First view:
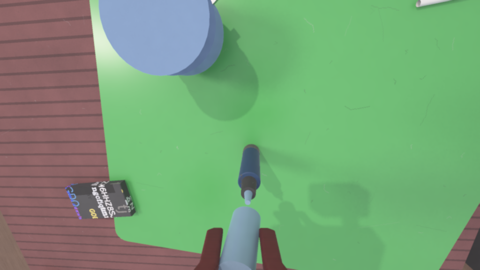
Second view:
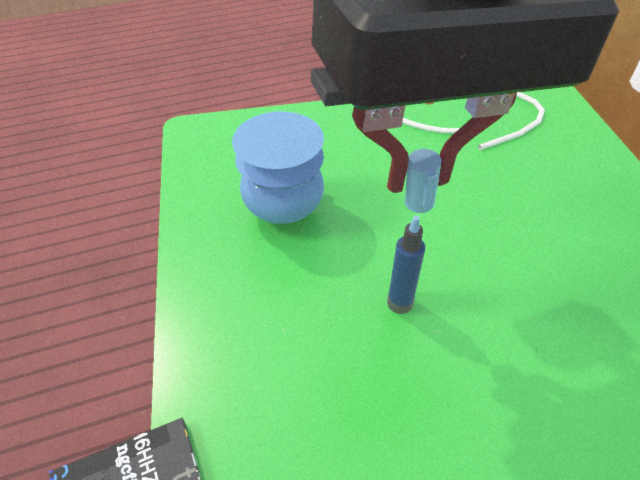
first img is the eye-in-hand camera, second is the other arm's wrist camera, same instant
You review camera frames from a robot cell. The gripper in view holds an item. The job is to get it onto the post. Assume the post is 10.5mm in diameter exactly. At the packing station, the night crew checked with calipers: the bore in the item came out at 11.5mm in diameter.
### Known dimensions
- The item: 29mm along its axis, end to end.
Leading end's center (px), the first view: (246, 217)
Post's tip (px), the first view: (247, 202)
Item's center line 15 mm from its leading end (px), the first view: (241, 242)
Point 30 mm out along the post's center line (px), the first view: (244, 247)
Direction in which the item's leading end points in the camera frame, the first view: [0.18, -0.36, 0.92]
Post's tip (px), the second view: (416, 217)
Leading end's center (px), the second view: (419, 201)
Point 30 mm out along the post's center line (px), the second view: (424, 173)
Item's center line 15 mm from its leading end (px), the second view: (422, 181)
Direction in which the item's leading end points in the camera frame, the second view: [0.08, 0.59, 0.81]
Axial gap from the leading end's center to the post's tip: 11.7 mm
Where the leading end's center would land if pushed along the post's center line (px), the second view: (416, 218)
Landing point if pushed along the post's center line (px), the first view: (247, 202)

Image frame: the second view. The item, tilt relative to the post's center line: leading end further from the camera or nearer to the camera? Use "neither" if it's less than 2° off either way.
Further

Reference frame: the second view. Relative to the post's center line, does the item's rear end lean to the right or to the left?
Left

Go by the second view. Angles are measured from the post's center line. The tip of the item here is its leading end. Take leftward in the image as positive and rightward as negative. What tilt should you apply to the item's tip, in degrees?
3°

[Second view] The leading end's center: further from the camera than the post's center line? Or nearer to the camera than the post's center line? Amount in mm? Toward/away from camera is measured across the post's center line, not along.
0.2 mm nearer
